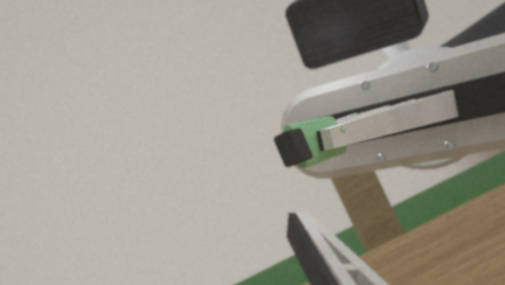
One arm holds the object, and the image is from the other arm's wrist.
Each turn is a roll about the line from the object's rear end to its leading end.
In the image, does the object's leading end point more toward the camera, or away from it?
Toward

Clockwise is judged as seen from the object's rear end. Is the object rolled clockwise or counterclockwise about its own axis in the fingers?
Clockwise
